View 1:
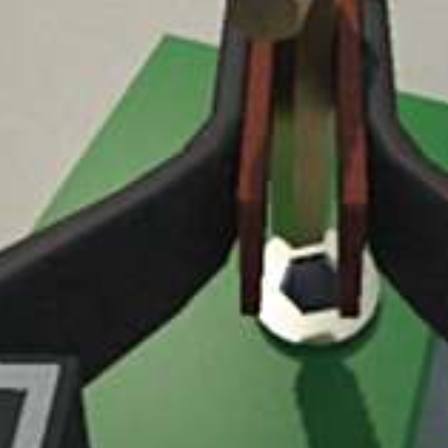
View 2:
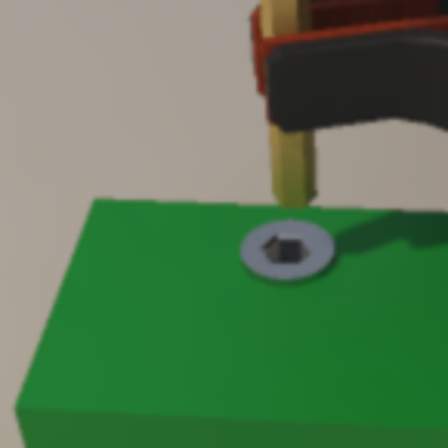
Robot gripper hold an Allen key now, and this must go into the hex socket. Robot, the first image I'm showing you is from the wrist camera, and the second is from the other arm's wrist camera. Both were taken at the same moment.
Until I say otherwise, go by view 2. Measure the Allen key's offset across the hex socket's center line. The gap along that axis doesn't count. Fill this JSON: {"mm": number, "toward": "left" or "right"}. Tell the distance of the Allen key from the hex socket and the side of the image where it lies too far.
{"mm": 2, "toward": "right"}

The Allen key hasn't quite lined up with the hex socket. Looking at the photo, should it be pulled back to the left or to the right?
It should be pulled back to the left.

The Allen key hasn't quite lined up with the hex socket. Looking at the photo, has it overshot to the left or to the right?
It has overshot to the right.

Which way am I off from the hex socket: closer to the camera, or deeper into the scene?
Closer to the camera.

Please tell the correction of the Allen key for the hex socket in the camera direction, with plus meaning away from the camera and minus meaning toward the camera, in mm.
+1 mm

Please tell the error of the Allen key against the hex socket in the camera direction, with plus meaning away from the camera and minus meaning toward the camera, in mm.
-1 mm
